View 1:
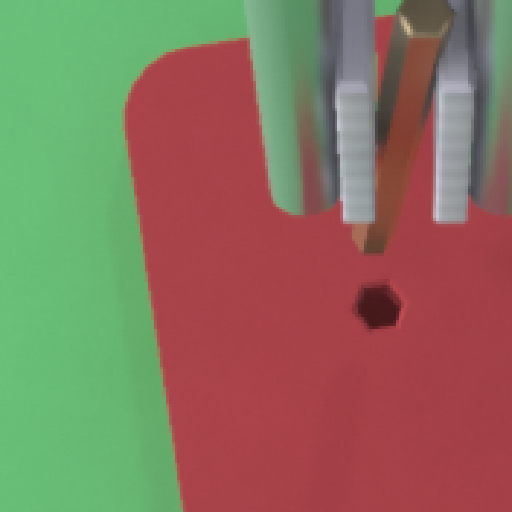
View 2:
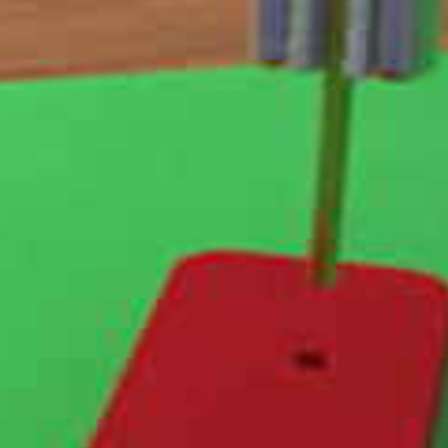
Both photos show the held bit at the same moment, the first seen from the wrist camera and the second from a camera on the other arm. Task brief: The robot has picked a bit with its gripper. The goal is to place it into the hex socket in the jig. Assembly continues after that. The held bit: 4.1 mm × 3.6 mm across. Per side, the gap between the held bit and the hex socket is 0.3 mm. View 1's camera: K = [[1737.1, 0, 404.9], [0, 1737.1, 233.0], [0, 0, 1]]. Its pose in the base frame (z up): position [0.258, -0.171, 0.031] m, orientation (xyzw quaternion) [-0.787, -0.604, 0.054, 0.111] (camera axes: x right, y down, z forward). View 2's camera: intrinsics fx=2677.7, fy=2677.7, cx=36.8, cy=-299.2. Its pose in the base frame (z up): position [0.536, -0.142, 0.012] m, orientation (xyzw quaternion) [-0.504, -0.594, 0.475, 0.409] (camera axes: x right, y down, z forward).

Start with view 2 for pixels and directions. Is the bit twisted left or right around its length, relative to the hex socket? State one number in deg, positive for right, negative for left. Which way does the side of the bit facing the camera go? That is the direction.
-11
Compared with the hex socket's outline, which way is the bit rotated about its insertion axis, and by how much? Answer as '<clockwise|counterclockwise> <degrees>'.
clockwise 11
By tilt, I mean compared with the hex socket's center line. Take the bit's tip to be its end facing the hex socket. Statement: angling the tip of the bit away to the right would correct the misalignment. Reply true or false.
true
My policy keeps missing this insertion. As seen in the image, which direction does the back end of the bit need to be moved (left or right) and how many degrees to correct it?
Left, 3 degrees
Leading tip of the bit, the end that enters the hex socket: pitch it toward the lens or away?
Away
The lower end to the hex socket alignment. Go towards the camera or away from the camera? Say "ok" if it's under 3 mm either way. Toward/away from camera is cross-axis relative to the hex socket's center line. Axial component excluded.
towards
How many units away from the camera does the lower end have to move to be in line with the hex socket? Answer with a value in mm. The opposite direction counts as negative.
-5
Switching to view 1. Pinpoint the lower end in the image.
(372, 237)
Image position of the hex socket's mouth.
(380, 306)
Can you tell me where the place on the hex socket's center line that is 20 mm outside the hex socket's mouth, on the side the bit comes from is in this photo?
(388, 261)
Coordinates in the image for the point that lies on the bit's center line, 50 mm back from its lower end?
(421, 32)
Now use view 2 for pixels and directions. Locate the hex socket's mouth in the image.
(314, 359)
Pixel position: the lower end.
(321, 282)
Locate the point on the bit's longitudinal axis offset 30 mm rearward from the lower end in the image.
(340, 53)
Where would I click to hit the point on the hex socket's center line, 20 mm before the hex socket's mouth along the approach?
(319, 208)
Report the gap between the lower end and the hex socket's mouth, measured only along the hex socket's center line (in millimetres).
8 mm
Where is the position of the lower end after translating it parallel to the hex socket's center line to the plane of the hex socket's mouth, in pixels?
(319, 341)
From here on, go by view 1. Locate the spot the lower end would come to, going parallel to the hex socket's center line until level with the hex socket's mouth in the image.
(370, 256)
